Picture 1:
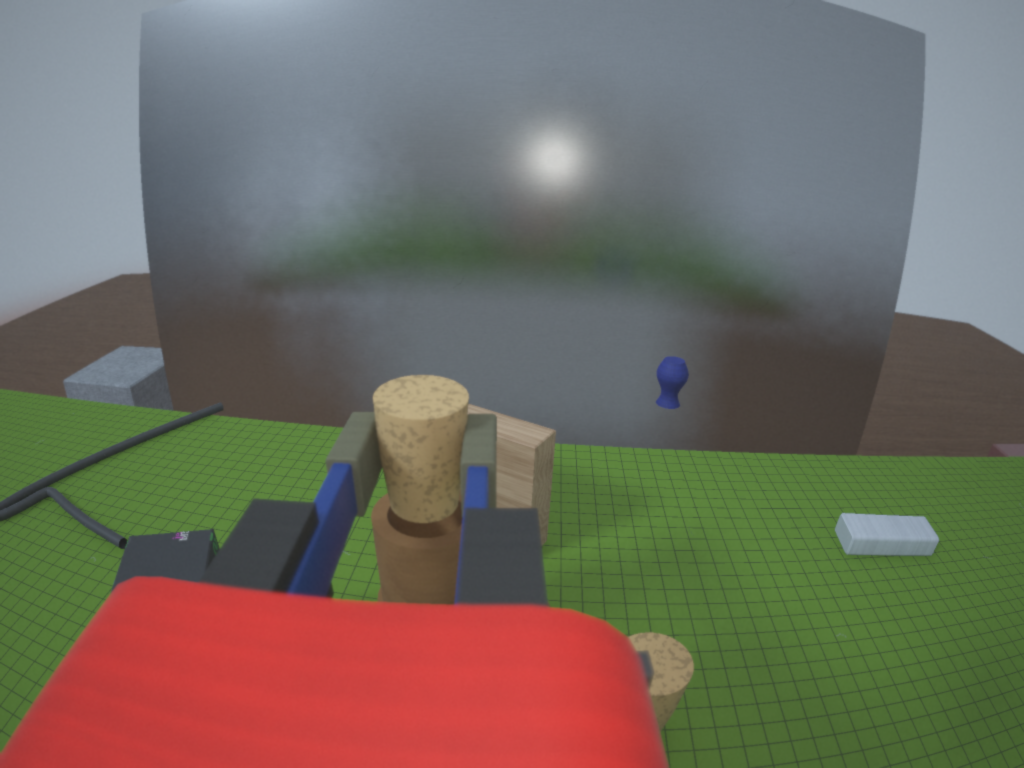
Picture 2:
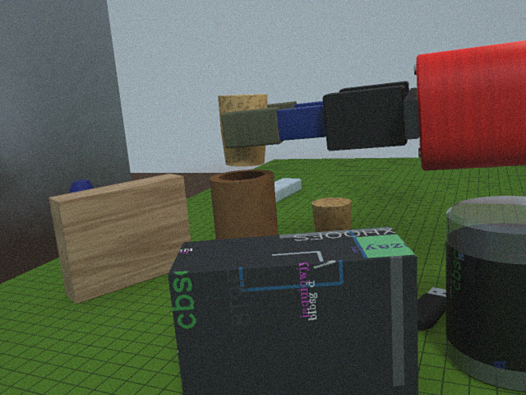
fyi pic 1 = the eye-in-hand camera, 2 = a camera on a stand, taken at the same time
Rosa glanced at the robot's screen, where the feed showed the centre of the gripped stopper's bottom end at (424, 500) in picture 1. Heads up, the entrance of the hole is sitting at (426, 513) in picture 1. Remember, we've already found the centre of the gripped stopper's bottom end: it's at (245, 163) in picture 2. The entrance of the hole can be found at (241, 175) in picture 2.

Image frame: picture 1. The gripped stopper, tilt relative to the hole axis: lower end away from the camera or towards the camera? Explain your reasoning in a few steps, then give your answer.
Lower end at (424, 500)
30 mm back along its center line: (421, 423)
If it were straight, that would be at (420, 421)
The difference has a component of 2.3 px towards the camera
At about 1.49 px/mm, that's 2.3 / 1.49 = 1.5 mm
Its rear end leans asin(1.5 / 30) = 3° that way, so its lower end points away from the camera
Final answer: away

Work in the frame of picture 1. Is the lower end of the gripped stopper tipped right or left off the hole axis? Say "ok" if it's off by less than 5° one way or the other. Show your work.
Lower end at (424, 500)
30 mm back along its center line: (421, 423)
If it were straight, that would be at (420, 421)
The difference has a component of 1.3 px right
At about 3.24 px/mm, that's 1.3 / 3.24 = 0.4 mm
Its rear end leans asin(0.4 / 30) = 1° that way, so its lower end points left
Final answer: ok

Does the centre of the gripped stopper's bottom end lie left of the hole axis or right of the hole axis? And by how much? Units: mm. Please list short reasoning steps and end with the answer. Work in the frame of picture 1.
Lower end at (424, 500), hole at (426, 513)
Gap along the axis ≈ 7.4 mm
Pushed straight in, it lands at (425, 518)
Its miss has a component of 1.5 px left
Scale that way ≈ 2.9 px/mm
Offset = 1.5 / 2.9 = 0.5 mm
Final answer: left, 0.5 mm
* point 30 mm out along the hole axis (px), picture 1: (422, 437)
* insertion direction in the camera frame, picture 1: [-0.04, 0.92, 0.39]
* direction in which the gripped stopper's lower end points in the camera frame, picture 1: [-0.06, 0.90, 0.43]
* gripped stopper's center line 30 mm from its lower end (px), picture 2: (243, 112)
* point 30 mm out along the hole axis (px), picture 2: (237, 125)
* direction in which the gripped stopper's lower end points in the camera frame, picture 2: [0.03, 0.98, 0.21]
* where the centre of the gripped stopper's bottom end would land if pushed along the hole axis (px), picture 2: (246, 175)

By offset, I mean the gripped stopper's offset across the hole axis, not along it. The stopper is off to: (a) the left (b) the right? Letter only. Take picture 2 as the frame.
b
